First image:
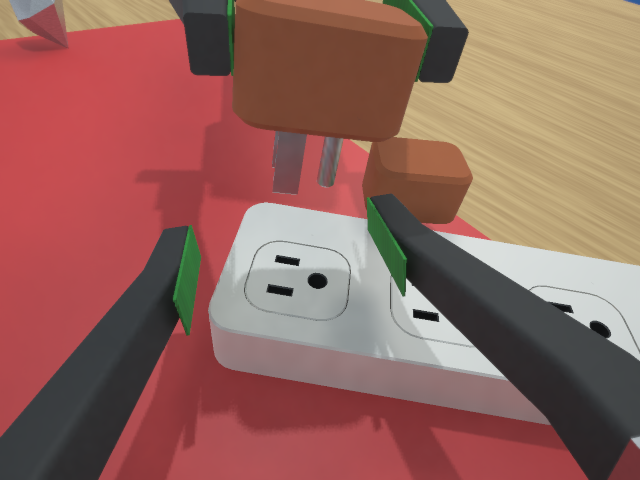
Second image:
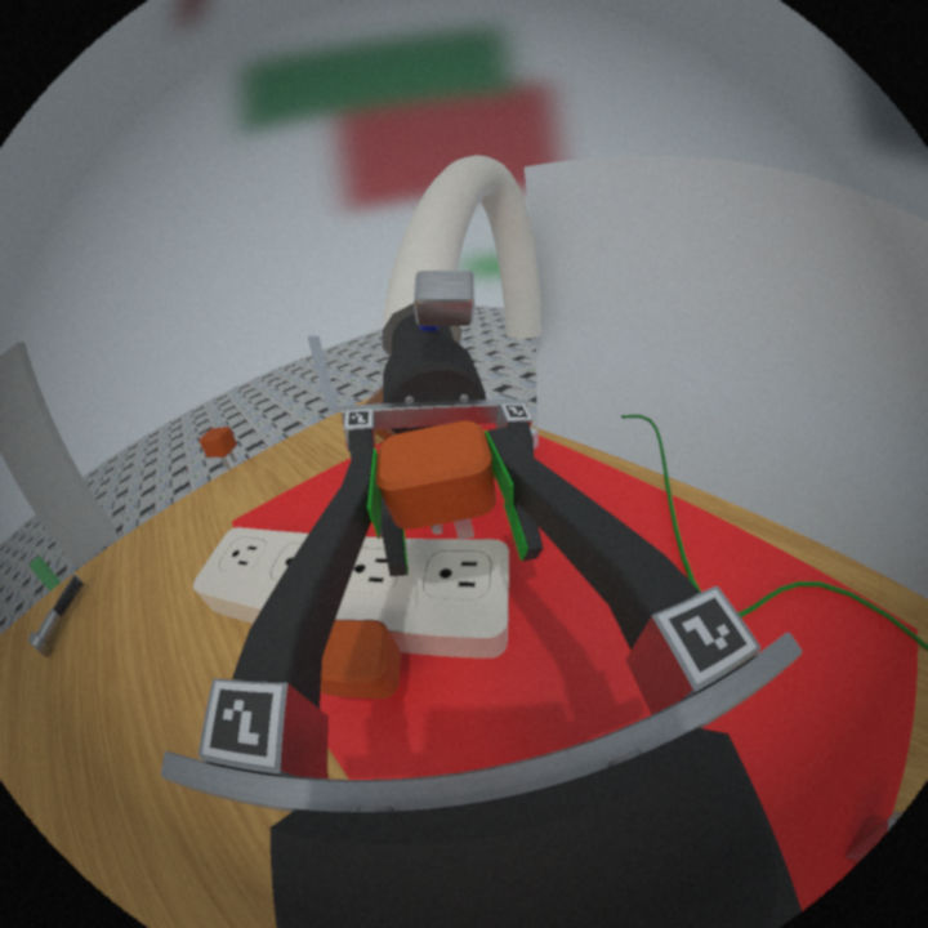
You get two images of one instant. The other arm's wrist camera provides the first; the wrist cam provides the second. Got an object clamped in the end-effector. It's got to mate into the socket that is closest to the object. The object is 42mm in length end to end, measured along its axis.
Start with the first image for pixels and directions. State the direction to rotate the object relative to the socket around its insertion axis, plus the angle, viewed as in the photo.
clockwise, 12°

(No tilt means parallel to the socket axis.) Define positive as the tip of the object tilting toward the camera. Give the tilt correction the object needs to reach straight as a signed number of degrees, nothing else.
-7

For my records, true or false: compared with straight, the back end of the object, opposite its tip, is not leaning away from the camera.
False

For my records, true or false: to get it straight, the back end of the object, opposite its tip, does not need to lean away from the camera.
True

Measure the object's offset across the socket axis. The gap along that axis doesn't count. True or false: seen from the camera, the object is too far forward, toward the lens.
False

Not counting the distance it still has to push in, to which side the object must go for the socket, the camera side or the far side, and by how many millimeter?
To the camera side, 3.3 mm.

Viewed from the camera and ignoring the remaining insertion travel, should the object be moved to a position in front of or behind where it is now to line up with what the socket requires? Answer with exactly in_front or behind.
in_front

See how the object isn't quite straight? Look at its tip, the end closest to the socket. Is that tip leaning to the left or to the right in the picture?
Left

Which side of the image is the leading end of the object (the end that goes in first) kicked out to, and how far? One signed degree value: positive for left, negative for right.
3°

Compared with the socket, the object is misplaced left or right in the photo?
Left

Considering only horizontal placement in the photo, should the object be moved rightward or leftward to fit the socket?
It should be moved rightward.
